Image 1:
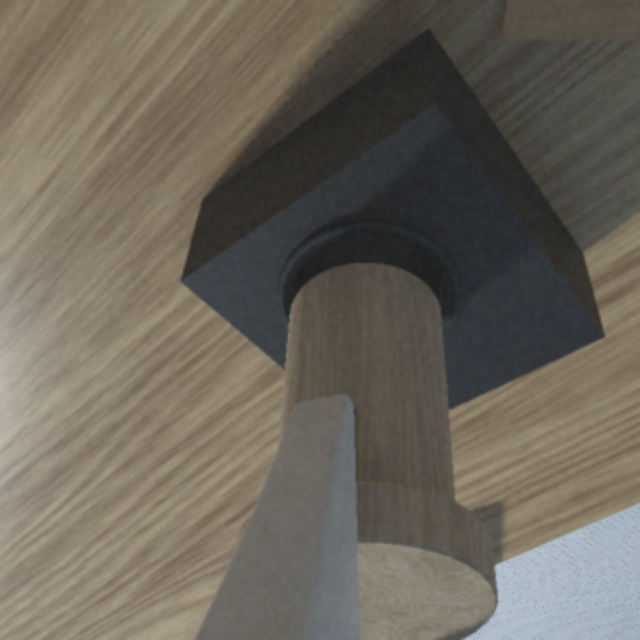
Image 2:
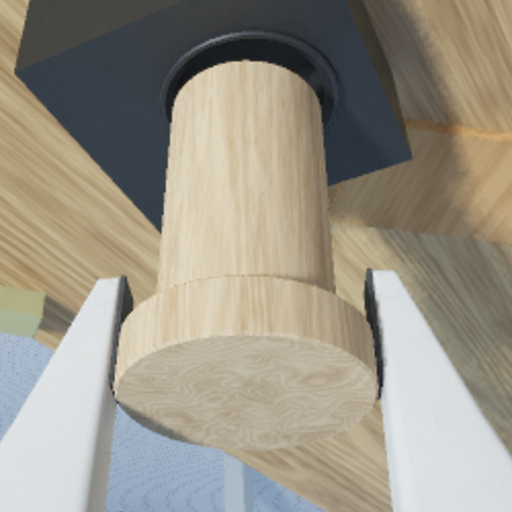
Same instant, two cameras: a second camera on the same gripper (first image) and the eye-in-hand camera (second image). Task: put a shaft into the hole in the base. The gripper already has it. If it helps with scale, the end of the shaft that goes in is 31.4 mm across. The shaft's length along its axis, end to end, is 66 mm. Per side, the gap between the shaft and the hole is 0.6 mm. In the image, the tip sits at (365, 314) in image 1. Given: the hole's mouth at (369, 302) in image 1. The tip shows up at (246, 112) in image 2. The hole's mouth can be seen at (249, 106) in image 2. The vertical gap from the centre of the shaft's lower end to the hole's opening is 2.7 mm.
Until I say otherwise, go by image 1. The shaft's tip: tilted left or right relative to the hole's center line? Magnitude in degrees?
Left, 0.7°
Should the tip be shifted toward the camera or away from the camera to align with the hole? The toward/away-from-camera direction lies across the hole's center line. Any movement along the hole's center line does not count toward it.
Toward
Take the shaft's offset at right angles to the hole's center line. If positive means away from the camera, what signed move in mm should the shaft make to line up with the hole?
-1.0 mm
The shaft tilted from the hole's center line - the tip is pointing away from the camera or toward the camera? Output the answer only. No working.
Toward
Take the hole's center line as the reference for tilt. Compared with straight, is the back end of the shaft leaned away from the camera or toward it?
Away from the camera
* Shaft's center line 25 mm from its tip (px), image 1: (365, 406)
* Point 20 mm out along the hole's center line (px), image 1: (367, 370)
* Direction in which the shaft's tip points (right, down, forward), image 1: [0.01, -0.79, 0.62]
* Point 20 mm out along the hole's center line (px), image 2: (254, 175)
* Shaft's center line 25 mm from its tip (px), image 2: (246, 202)
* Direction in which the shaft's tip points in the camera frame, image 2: [0.01, -0.79, 0.62]
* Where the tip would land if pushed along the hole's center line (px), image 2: (246, 103)
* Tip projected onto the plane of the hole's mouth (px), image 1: (365, 306)
